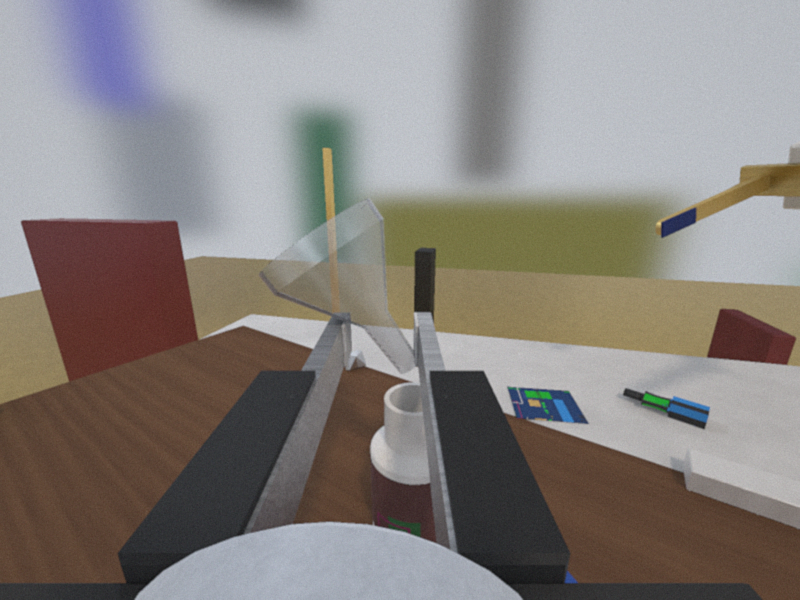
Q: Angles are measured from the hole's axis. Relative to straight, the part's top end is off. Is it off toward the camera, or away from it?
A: away

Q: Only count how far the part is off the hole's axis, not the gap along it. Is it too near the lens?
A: No

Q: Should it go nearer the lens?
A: Yes

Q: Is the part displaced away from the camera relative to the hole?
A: Yes

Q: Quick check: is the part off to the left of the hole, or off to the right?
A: It's off to the left.

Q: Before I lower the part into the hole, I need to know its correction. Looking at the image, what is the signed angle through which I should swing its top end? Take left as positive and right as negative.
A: -34°

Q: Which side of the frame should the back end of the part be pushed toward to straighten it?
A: Right
